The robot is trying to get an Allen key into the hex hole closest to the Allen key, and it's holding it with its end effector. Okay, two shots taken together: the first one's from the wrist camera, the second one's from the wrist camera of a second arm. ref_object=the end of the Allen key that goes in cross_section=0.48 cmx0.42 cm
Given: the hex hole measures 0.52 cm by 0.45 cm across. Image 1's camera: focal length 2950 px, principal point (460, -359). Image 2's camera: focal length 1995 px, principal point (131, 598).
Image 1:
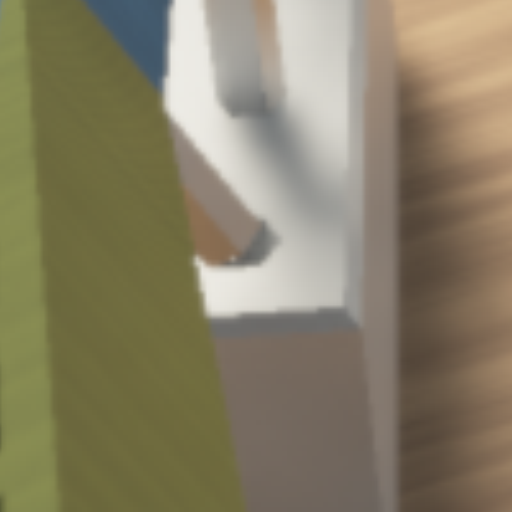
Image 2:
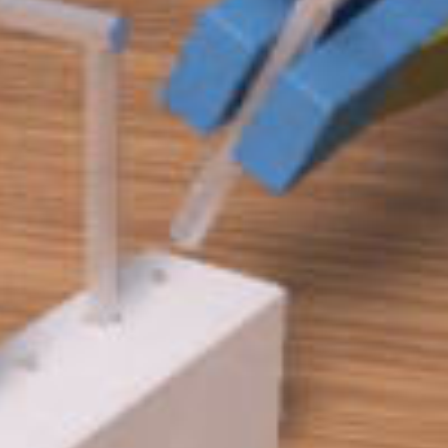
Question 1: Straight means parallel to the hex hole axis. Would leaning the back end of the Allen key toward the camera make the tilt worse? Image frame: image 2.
Yes
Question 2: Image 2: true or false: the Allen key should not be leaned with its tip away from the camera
true
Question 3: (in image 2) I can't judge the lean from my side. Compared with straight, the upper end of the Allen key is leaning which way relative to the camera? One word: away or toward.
toward
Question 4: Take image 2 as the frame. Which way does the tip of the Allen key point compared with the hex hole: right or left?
Left
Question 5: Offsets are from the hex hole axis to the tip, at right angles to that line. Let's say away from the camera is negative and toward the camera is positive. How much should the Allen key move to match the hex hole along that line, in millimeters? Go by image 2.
+3.5 mm
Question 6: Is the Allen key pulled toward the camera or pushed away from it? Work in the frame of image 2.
pushed
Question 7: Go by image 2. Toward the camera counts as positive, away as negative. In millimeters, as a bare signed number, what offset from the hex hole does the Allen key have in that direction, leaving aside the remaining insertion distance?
-3.5
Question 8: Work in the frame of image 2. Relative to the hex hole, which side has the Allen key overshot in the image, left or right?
Right
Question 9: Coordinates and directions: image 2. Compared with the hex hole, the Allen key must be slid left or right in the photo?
Left
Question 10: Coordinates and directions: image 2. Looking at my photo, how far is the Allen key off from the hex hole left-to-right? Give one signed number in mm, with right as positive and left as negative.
+2.2 mm
